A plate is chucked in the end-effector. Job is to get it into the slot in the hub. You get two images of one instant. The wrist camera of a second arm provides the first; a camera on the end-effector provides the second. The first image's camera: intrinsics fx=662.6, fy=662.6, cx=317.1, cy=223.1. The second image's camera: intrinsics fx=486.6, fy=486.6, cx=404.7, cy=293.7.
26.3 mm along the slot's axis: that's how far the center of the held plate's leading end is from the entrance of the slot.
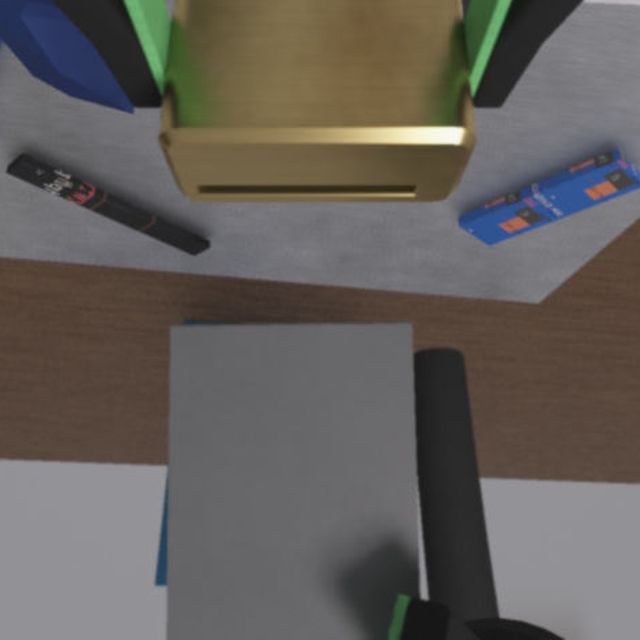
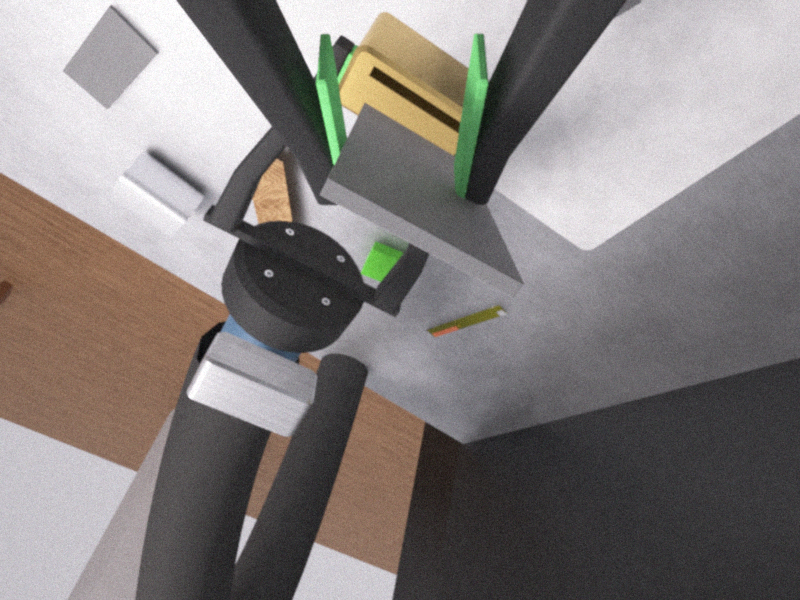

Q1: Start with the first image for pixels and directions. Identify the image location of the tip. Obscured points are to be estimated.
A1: [291, 323]

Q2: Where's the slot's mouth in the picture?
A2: [306, 190]

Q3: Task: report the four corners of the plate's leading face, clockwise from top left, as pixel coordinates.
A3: [170, 325], [175, 324], [409, 321], [412, 322]

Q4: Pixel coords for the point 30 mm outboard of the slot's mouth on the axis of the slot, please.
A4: [304, 345]

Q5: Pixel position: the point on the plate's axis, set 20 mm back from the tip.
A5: [292, 442]

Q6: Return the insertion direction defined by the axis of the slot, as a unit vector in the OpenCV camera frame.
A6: [0.00, -0.91, 0.41]

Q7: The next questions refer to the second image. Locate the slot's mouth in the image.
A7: [419, 102]

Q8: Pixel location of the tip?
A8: [415, 138]

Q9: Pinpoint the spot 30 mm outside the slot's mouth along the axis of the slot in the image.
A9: [409, 138]

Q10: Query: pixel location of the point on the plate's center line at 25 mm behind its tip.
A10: [417, 155]

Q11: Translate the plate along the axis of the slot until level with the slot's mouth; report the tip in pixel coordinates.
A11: [423, 107]

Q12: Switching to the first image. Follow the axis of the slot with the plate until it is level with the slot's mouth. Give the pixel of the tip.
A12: [293, 188]

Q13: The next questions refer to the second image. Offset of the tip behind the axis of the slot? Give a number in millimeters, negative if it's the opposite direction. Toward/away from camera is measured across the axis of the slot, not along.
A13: 2

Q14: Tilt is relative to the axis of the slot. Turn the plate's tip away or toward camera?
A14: toward

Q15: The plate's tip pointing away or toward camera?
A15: away

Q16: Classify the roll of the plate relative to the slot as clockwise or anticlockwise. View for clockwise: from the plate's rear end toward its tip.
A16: Anticlockwise

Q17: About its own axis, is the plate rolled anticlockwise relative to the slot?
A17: Yes

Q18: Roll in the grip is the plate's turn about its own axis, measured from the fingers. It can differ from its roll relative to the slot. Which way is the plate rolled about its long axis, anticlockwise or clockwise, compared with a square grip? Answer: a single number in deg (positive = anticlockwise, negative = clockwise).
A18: -30.0
